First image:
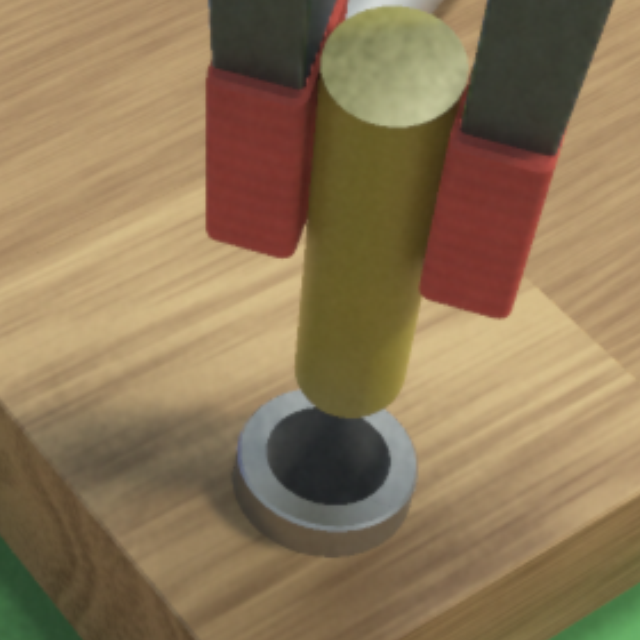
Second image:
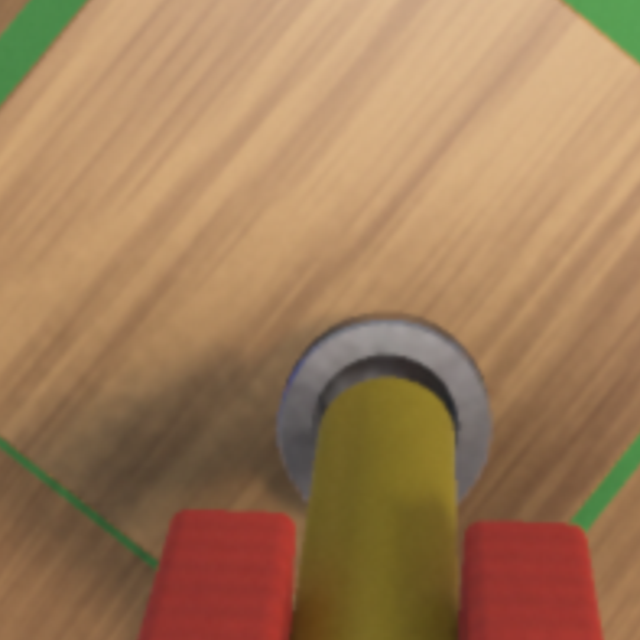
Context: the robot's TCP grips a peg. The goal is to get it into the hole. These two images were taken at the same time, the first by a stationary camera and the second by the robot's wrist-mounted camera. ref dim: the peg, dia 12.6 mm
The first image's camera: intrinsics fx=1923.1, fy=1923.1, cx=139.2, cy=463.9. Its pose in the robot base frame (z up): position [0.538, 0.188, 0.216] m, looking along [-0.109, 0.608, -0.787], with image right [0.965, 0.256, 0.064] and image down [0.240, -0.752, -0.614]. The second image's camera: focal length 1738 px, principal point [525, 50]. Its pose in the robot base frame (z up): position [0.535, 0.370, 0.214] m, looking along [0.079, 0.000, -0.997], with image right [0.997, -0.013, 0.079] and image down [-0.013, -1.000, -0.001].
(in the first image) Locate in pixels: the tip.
[350, 367]

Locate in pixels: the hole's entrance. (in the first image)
[328, 455]

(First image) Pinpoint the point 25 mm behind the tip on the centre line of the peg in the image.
[366, 255]

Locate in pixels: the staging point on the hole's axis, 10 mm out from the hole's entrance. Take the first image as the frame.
[340, 401]

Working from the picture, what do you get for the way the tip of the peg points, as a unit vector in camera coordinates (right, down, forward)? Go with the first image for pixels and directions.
[0.03, 0.41, 0.91]

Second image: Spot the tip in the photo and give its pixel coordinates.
[386, 440]

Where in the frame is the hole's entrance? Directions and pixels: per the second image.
[385, 428]

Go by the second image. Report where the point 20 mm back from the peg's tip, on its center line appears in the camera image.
[379, 556]

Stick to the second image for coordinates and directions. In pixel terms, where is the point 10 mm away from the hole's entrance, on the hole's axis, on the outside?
[385, 451]

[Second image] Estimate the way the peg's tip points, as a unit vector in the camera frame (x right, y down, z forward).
[-0.05, -0.25, 0.97]

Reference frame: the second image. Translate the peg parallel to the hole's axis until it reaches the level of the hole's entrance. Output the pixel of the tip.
[386, 409]

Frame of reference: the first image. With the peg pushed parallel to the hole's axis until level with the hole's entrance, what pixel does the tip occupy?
[332, 443]

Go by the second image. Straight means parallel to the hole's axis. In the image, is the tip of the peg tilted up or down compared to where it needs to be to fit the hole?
up

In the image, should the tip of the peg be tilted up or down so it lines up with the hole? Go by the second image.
down

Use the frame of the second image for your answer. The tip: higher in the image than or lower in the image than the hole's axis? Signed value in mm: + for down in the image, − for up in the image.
-1.8

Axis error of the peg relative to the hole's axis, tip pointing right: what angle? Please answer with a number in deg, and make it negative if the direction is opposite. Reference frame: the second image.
2

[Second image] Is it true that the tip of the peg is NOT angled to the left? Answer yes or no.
yes

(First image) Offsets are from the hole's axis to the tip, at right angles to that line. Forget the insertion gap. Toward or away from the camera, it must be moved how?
Toward the camera

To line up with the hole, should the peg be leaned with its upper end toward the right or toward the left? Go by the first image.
Its upper end should be leaned toward the right.

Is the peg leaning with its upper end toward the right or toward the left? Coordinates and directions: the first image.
Its upper end is leaning toward the left.
